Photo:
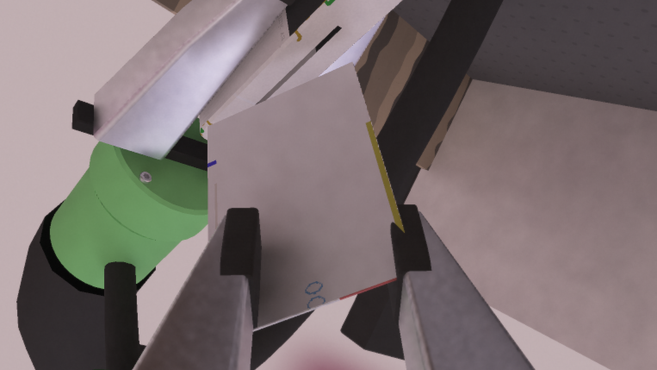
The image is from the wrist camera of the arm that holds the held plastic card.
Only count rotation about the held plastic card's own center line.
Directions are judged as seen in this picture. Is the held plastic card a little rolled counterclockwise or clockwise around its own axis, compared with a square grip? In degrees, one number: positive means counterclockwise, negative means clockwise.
23
